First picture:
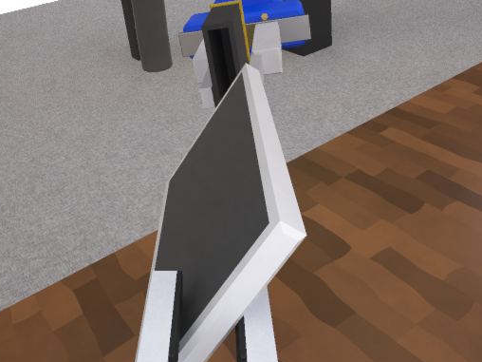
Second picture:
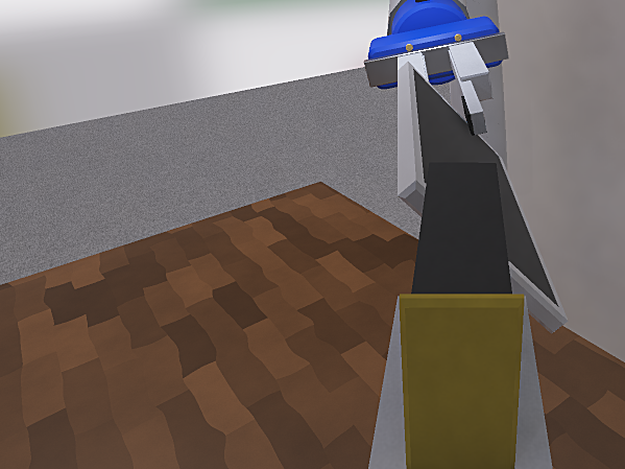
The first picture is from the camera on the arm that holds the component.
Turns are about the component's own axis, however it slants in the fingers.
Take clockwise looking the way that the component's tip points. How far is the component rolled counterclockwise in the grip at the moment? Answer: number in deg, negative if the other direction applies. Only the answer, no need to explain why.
-30.7
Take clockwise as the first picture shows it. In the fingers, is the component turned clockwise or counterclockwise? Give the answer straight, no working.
Clockwise
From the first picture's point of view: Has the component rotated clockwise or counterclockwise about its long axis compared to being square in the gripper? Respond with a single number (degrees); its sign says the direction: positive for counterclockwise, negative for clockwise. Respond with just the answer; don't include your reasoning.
-30.7
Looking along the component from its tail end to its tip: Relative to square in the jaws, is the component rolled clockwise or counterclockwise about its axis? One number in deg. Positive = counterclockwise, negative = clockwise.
-30.7
